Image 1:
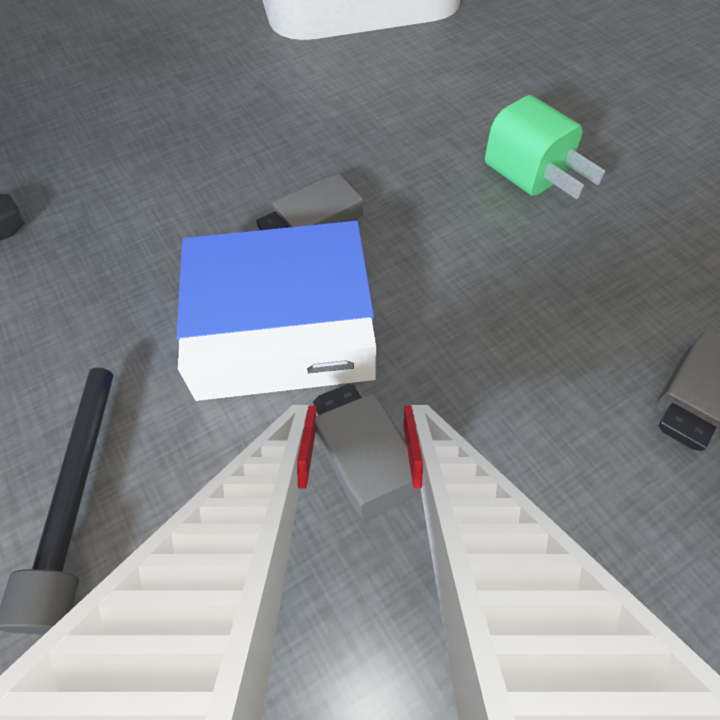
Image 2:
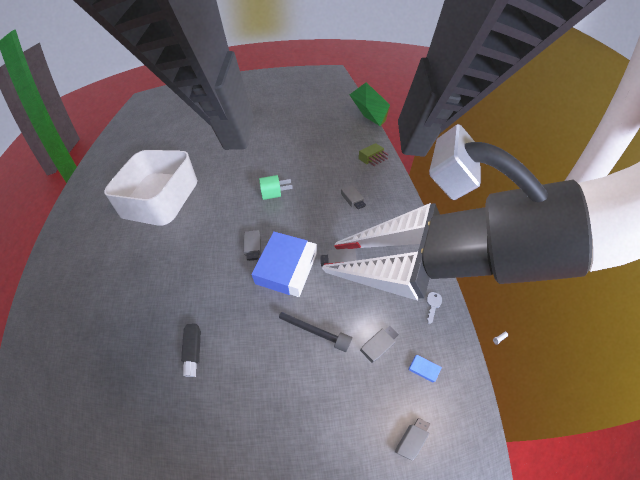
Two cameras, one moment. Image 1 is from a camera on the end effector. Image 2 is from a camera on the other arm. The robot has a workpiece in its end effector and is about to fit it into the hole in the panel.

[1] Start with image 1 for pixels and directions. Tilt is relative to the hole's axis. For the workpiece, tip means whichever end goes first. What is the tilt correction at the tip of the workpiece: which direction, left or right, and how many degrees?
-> Right, 19°
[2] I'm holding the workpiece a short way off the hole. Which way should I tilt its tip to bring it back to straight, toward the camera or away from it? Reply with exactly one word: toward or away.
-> toward
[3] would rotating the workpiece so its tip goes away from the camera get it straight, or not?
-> no
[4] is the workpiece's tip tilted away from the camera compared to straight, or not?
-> yes
